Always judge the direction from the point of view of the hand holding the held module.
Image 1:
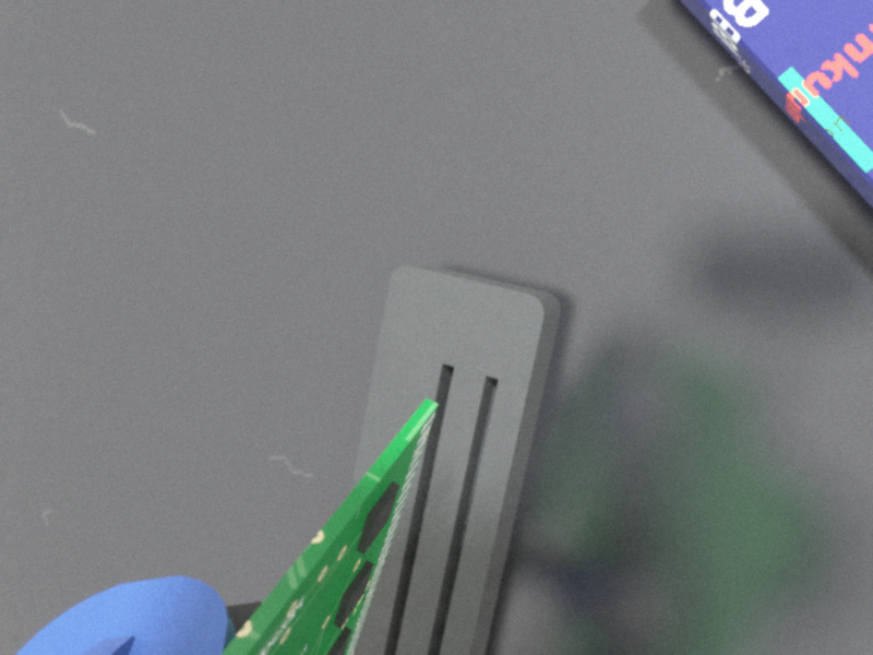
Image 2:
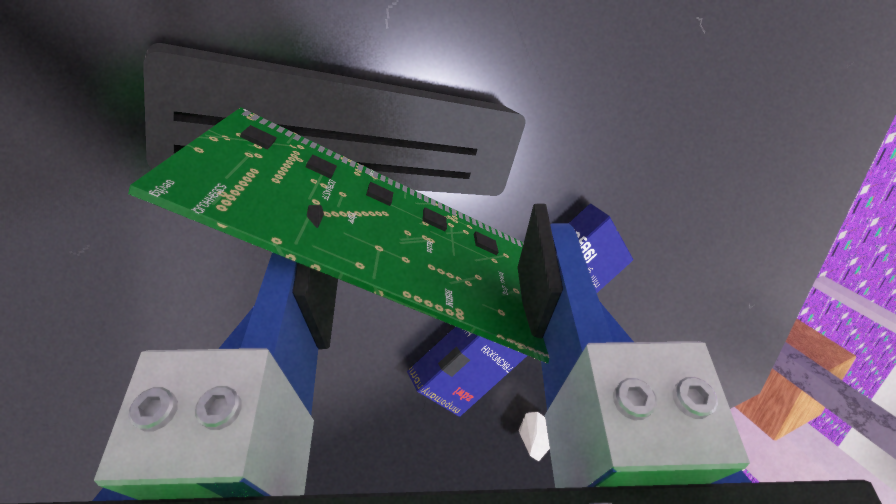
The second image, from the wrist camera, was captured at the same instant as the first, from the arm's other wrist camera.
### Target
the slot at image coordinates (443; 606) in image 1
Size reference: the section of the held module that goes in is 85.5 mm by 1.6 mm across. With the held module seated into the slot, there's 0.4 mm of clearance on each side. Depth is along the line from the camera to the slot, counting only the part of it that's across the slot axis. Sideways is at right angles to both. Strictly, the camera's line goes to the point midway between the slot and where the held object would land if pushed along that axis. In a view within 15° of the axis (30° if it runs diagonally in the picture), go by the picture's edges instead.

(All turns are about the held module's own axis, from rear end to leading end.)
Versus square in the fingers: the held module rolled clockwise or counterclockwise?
Clockwise
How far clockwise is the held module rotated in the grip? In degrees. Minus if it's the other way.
28
